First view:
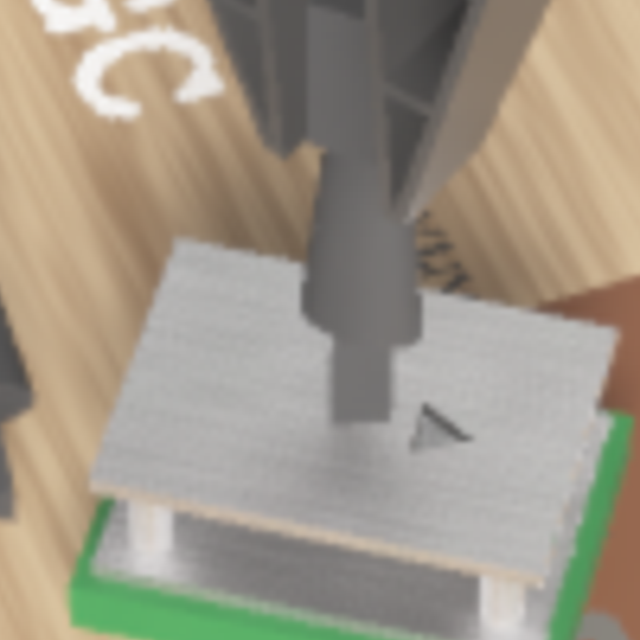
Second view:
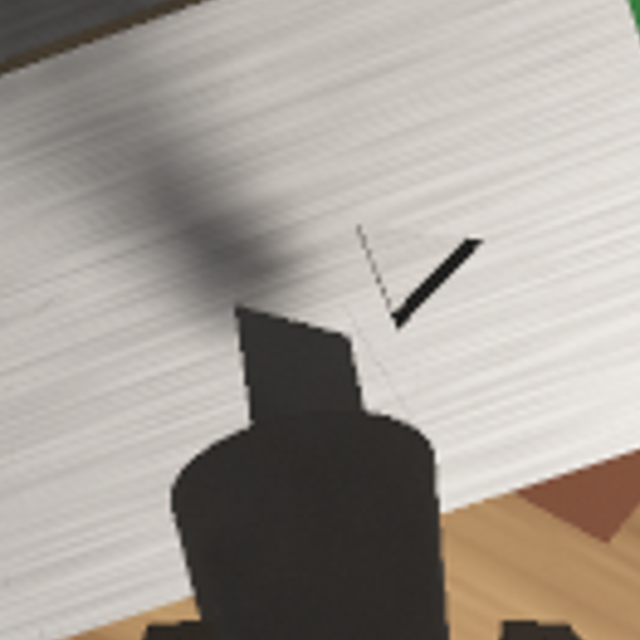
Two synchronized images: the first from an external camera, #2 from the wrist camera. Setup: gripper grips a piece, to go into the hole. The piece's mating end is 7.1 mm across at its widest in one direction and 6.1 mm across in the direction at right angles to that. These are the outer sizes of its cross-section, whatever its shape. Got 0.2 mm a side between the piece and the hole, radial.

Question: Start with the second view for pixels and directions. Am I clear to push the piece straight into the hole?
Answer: No. Roll the piece 8° counterclockwise, as seen from its rear end. Shift the piece 8.5 mm right and 2.4 mm towards the camera. Then guide it straight in.
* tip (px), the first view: (357, 410)
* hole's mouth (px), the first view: (435, 431)
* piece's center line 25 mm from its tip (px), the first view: (363, 258)
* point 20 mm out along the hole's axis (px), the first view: (439, 315)
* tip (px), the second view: (280, 347)
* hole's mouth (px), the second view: (412, 265)
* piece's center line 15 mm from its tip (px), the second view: (301, 476)
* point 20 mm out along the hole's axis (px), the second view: (458, 442)
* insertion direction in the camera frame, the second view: [0.00, -0.43, 0.90]
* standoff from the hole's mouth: 2.2 mm
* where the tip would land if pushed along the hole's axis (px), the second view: (277, 329)
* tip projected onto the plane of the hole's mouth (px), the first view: (357, 423)
